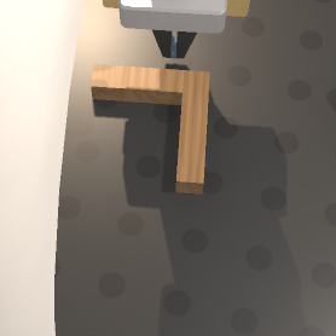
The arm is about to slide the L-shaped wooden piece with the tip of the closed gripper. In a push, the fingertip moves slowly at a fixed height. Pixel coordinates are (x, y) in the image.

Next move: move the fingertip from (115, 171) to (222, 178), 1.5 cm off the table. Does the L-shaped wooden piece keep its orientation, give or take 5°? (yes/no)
no

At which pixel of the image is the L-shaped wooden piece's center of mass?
(169, 111)
